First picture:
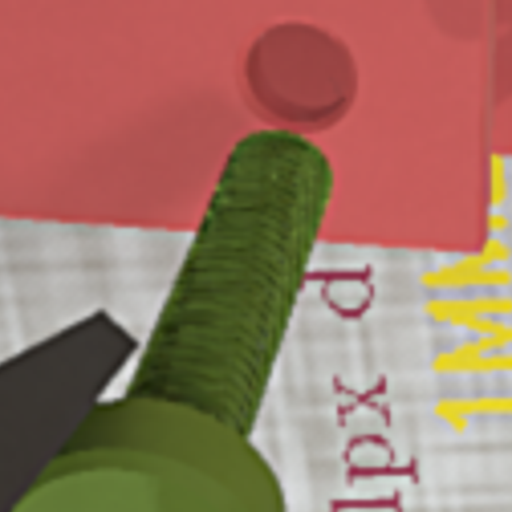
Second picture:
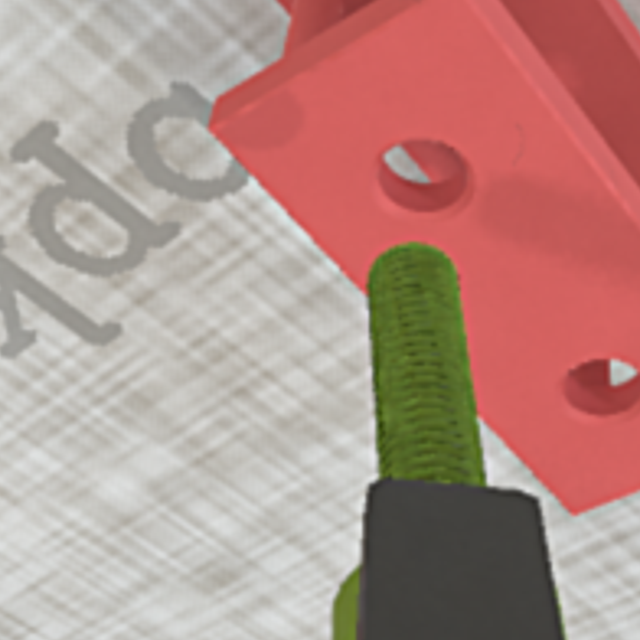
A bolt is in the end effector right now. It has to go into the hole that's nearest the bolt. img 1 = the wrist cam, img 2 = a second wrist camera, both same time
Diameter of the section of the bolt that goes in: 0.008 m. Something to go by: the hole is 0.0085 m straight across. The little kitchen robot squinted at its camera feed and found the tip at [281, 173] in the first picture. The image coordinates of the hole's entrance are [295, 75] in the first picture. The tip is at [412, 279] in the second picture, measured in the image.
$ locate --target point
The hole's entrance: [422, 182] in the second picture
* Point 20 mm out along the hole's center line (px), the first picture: [234, 148]
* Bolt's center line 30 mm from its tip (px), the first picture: [190, 407]
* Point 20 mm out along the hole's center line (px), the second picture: [405, 329]
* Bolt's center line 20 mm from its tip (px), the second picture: [426, 428]
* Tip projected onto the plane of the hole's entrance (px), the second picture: [426, 150]
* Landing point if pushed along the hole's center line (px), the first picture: [330, 107]

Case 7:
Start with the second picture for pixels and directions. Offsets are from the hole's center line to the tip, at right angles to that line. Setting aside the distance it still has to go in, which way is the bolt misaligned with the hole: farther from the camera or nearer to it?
Nearer

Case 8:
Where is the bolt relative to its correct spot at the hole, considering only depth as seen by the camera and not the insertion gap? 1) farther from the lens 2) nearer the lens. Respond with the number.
2

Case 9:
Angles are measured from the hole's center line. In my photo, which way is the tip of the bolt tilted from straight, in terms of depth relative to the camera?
Away from the camera

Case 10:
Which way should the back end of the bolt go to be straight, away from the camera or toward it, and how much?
Away from the camera, 8 degrees.

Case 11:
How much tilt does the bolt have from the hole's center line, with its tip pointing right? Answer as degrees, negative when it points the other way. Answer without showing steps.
-7

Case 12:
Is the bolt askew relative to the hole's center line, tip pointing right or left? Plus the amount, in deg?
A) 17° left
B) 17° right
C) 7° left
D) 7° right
C
